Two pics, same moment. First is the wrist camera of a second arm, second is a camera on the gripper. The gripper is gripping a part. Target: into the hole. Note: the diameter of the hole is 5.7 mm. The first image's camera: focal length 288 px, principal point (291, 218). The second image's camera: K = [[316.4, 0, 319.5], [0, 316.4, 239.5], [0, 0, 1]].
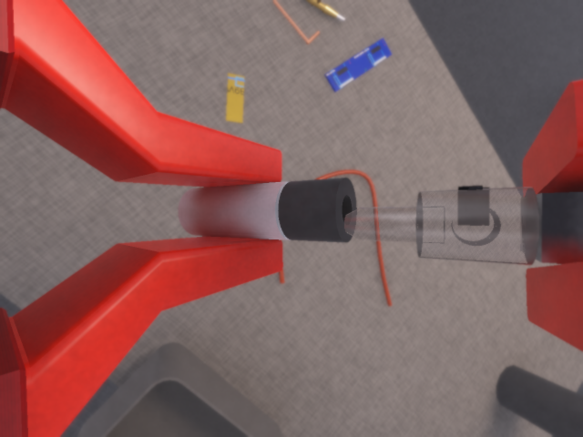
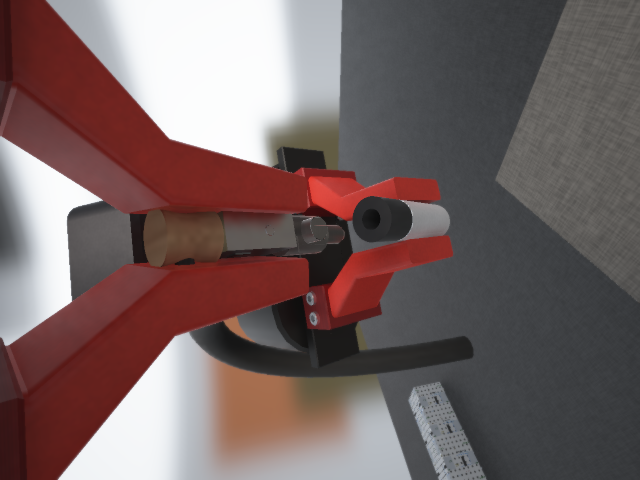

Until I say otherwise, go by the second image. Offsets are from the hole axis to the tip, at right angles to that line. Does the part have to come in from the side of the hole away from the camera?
Yes
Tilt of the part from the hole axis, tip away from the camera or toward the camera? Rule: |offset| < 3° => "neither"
neither
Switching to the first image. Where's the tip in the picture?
(347, 223)
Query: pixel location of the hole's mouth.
(347, 210)
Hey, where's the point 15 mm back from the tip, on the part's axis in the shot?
(458, 225)
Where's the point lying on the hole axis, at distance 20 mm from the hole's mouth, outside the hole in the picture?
(474, 208)
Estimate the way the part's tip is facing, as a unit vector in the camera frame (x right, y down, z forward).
[-0.87, 0.00, 0.49]
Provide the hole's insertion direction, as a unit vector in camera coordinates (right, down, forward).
[-0.87, 0.00, 0.49]
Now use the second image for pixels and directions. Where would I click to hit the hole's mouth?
(371, 219)
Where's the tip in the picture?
(341, 234)
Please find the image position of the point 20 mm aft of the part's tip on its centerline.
(285, 235)
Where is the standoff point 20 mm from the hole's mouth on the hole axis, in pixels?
(319, 217)
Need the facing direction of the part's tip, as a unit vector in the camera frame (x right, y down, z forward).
[0.67, -0.03, 0.74]
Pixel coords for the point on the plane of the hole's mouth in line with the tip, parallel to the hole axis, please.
(347, 234)
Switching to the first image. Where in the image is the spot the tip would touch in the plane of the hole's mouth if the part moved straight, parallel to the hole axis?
(330, 223)
